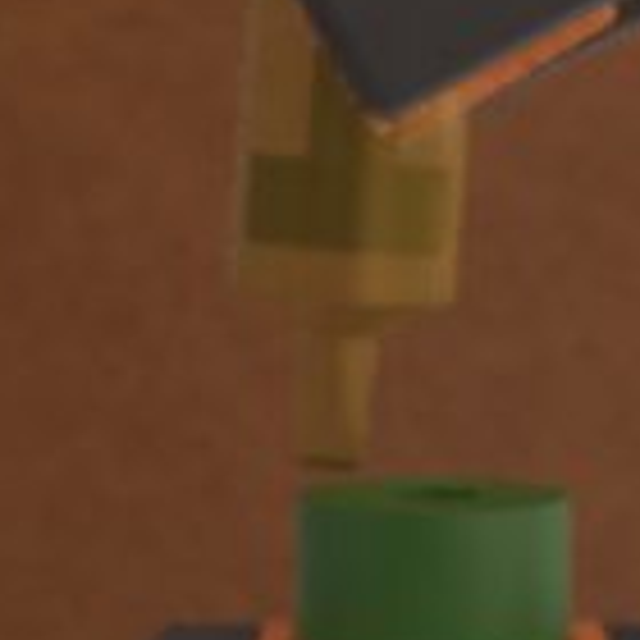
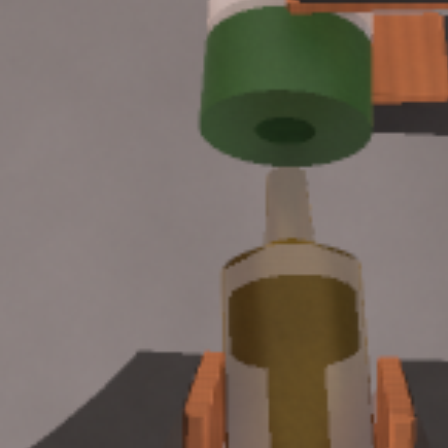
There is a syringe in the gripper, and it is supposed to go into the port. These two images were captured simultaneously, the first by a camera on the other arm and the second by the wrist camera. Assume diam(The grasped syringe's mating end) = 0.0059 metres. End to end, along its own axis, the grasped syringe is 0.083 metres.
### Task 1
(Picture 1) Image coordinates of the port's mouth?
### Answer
(432, 493)
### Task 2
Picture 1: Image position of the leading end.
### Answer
(328, 463)
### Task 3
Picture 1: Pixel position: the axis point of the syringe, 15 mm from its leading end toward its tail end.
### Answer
(343, 259)
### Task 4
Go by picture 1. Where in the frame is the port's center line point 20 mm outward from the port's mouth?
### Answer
(432, 220)
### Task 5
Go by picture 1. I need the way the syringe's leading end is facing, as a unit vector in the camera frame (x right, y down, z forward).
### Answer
[-0.08, 1.00, 0.01]
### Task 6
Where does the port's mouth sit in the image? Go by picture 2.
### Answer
(285, 131)
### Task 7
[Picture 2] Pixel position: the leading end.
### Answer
(286, 175)
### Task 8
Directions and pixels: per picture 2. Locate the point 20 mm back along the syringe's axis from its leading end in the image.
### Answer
(294, 332)
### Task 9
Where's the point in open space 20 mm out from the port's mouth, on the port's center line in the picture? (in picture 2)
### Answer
(278, 297)
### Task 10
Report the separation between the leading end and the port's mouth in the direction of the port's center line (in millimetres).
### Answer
2.2
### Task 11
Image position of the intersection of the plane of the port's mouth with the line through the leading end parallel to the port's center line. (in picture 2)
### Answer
(286, 159)
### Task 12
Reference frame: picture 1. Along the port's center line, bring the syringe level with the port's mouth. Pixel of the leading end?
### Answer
(328, 493)
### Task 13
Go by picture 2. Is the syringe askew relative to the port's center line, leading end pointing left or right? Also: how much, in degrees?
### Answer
5° left
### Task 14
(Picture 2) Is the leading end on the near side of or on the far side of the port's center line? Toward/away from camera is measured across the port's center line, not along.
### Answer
far side
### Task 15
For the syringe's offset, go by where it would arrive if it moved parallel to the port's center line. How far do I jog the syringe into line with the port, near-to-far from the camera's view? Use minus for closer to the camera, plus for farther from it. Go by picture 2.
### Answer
-7.6 mm
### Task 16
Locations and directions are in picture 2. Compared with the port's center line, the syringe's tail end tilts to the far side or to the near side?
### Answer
near side
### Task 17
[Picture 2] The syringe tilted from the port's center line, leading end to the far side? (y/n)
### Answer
yes
